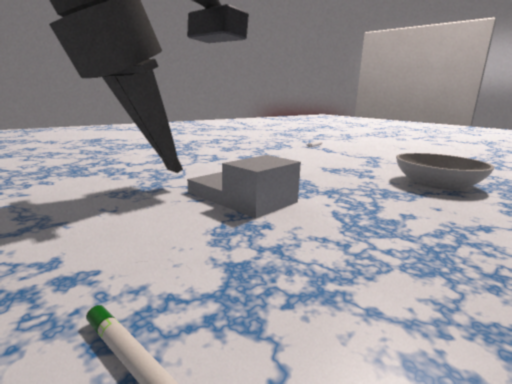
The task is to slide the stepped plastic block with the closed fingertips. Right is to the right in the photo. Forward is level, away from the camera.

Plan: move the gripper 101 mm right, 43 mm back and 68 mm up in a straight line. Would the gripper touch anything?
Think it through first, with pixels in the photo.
Path of the gripper's tip: [175, 169] to [288, 100]
Height above the table: 19 mm to 87 mm
Nothing is in the way.
Answer: No
